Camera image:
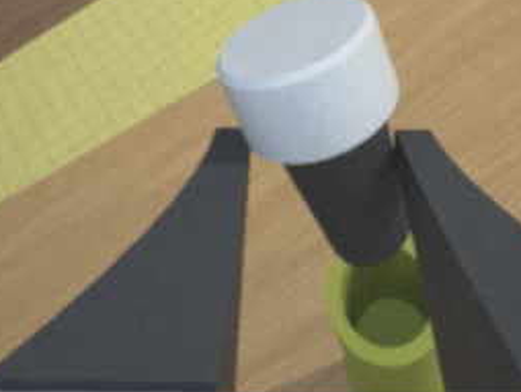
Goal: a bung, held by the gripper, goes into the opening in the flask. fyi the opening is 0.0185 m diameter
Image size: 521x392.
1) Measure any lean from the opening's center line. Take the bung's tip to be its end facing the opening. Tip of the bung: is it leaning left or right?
Right.
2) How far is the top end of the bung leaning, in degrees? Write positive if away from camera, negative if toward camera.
+26°
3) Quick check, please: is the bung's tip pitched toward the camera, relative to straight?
Yes
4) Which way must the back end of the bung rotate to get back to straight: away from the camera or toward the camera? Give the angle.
Toward the camera, 26°
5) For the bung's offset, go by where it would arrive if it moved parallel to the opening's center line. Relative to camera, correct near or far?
Near
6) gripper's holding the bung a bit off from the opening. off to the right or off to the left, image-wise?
to the left
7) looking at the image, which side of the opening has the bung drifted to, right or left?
left
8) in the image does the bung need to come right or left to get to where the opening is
right
